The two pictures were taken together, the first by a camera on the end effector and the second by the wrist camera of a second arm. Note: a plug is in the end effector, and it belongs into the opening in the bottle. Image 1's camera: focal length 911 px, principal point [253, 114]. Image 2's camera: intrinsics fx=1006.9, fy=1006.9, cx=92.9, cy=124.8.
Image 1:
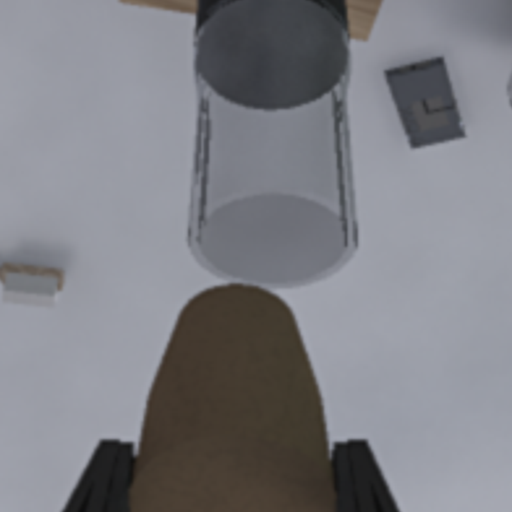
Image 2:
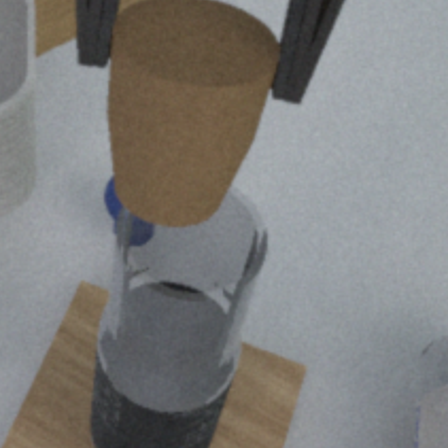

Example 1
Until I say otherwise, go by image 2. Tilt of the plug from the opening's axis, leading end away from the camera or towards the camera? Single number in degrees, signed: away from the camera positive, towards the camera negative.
-15

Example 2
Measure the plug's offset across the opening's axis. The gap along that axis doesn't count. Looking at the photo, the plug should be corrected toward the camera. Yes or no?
No
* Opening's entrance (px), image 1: [272, 241]
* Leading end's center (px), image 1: [236, 329]
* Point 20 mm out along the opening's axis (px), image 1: [273, 332]
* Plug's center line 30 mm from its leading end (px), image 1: [233, 469]
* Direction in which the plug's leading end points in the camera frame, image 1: [0.00, -0.51, 0.86]
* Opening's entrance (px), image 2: [191, 233]
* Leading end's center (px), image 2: [168, 189]
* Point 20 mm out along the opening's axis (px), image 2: [203, 180]
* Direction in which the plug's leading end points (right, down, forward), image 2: [-0.10, 0.79, 0.61]
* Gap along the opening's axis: 0.0180 m
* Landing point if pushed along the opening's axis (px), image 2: [160, 237]
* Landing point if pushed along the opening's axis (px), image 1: [238, 248]
